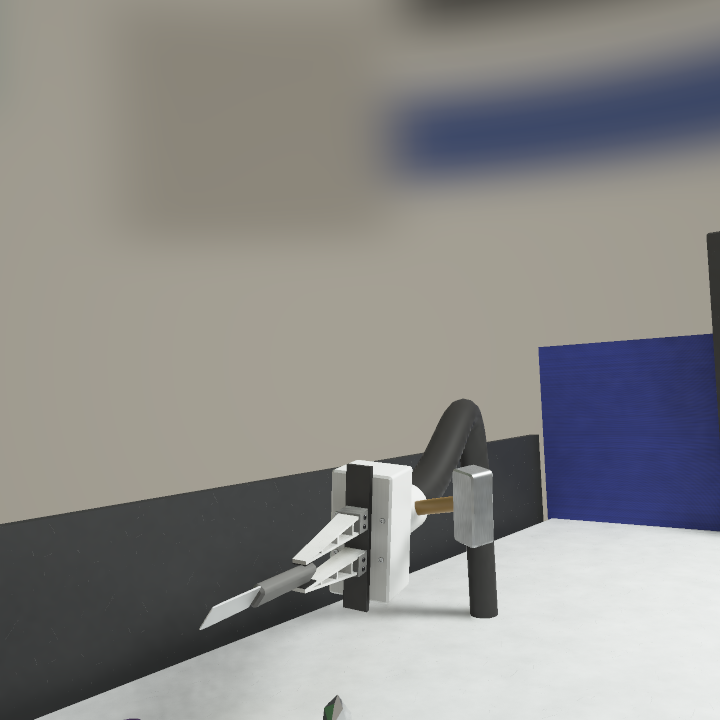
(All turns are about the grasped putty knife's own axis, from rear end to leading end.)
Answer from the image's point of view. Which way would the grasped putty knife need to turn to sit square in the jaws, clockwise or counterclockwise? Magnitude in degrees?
counterclockwise, 31°
